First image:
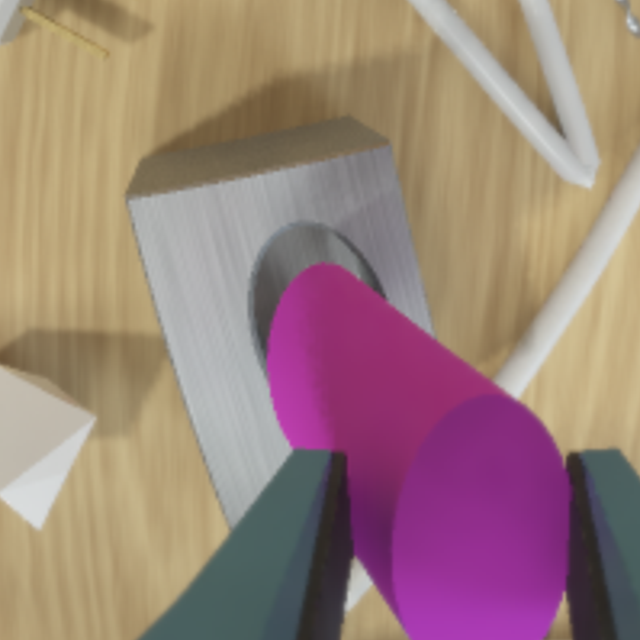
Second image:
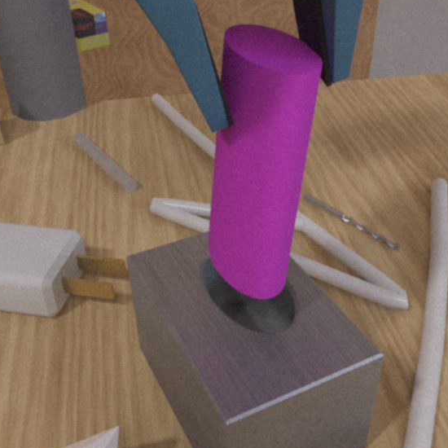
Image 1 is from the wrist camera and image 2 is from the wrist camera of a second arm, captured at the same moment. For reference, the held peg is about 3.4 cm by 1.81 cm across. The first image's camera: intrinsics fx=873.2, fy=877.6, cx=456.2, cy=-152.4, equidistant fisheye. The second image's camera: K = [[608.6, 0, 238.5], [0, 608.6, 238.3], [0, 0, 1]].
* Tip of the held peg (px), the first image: (329, 371)
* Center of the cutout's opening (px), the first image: (324, 334)
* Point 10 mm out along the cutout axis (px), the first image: (333, 356)
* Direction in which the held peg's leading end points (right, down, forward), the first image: [-0.39, 0.22, 0.90]
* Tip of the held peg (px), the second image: (245, 257)
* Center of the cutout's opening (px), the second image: (247, 286)
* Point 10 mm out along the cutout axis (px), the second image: (247, 257)
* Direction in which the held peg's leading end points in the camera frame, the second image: [-0.09, 0.83, 0.55]
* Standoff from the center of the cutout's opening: 12 mm
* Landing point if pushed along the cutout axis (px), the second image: (245, 290)
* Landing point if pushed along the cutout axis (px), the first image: (318, 344)
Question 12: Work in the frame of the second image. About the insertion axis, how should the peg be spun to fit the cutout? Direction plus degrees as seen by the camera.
CCW 11°
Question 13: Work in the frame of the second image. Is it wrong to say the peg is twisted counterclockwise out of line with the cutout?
Yes
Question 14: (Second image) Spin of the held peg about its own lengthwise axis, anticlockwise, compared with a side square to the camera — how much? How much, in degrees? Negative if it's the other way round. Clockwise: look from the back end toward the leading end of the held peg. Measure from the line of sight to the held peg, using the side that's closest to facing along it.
21
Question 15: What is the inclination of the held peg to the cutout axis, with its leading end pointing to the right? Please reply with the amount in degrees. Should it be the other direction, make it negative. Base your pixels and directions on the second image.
-6
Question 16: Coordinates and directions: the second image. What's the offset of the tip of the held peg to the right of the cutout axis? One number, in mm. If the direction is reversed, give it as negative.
0
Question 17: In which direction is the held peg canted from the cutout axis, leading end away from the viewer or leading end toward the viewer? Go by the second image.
Toward
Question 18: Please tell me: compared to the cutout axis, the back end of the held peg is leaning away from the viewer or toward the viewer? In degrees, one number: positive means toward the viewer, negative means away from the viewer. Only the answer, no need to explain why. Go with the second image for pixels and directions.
-4
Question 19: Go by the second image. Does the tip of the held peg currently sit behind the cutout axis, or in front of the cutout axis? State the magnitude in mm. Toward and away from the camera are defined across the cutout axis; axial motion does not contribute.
In front, 2 mm
